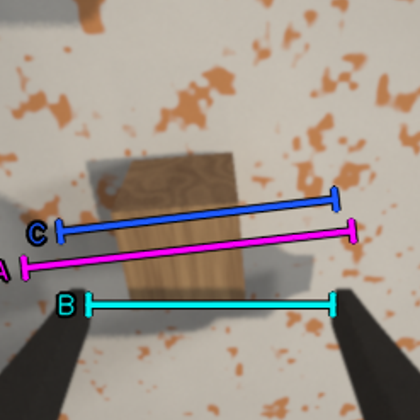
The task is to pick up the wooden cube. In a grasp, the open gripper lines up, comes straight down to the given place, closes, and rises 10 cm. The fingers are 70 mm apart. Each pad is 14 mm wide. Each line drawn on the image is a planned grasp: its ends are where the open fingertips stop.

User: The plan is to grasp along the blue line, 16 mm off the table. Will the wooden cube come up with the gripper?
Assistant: Yes.
